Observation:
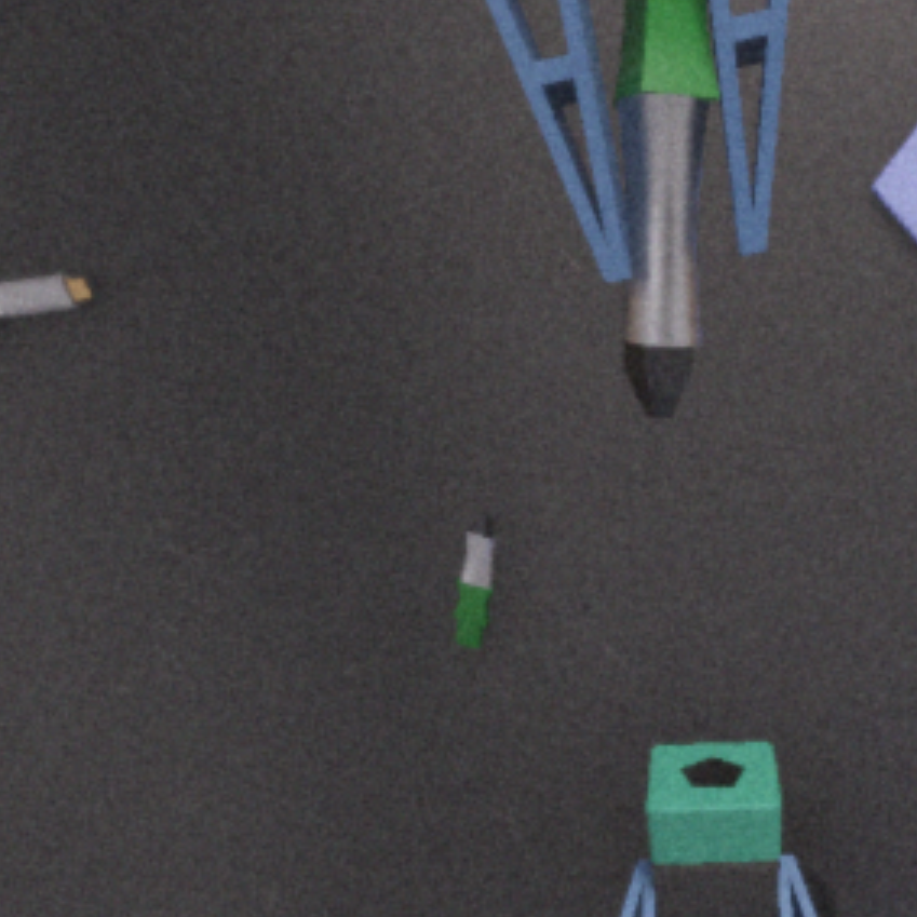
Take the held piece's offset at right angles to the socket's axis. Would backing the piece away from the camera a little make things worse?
Yes
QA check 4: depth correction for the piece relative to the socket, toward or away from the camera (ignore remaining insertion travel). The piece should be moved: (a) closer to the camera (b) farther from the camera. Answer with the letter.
a
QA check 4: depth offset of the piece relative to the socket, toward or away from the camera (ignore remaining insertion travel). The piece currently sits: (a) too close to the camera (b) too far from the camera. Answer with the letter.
b
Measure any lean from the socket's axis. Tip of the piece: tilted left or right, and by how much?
Left by 4.2°
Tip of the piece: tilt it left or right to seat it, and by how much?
Right by 4.2°
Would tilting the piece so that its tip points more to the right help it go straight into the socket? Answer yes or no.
yes
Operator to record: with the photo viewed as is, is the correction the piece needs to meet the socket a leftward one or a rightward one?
Rightward
